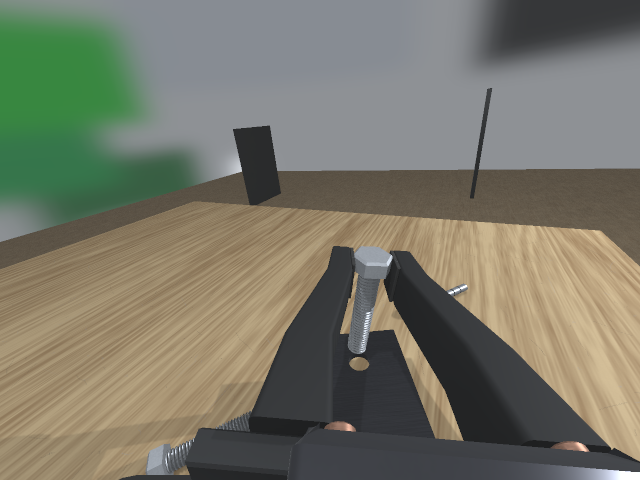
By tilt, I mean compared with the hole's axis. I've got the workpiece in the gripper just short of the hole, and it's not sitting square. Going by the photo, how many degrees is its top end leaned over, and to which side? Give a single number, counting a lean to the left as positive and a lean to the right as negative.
-9°
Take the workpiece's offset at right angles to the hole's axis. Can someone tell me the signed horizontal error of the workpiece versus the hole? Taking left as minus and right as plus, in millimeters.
-0.9 mm
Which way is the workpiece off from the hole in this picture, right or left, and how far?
Left, 0.9 mm
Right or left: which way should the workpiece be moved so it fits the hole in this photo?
right
